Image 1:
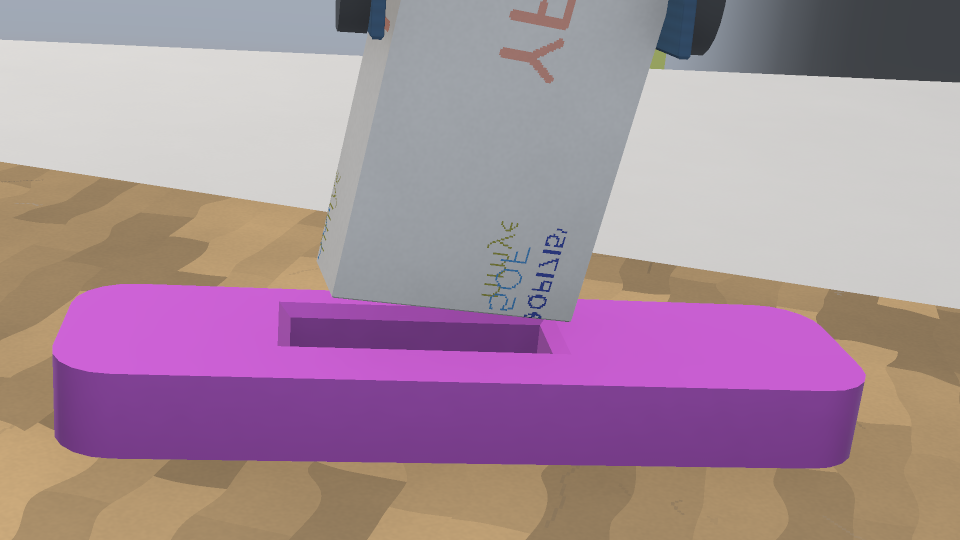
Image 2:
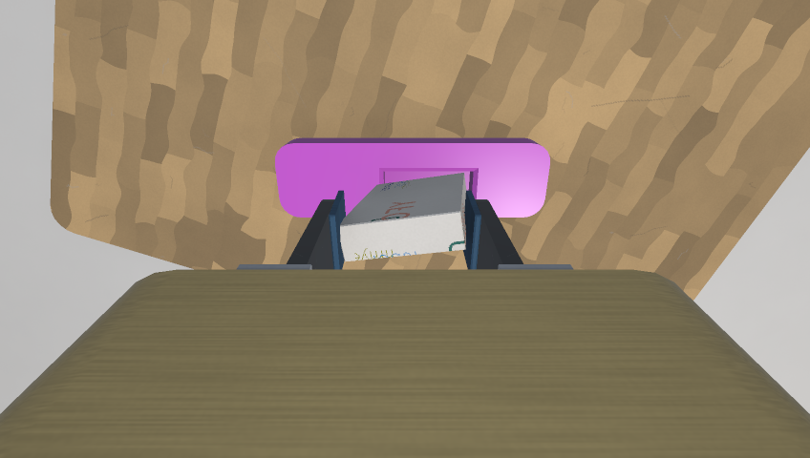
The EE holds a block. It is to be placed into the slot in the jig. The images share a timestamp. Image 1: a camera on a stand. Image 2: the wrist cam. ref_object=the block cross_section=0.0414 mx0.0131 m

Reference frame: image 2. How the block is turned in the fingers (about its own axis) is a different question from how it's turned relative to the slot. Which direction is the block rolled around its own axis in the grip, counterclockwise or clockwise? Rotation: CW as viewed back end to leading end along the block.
Counterclockwise
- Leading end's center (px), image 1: (444, 293)
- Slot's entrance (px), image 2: (428, 187)
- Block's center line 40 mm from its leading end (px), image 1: (506, 62)
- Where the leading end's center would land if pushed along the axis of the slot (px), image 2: (421, 188)
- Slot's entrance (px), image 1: (421, 327)

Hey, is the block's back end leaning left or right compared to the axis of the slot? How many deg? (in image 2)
Left, 8 deg

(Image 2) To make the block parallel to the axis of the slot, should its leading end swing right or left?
Left

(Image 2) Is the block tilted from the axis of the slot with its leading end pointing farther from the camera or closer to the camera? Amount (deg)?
Farther, 5 deg

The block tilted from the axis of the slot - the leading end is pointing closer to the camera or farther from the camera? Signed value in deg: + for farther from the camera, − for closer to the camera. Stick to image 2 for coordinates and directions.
5

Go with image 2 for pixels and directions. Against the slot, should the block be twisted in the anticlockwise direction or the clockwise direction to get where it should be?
clockwise

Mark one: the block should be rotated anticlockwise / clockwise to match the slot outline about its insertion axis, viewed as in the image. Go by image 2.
clockwise
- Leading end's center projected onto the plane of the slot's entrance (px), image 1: (441, 326)
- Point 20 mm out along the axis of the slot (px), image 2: (430, 200)
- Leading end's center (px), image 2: (421, 192)
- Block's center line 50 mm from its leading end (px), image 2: (405, 226)

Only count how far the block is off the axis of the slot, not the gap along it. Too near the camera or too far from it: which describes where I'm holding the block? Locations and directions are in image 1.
Too far from it.

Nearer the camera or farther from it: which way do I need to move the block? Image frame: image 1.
Nearer the camera.
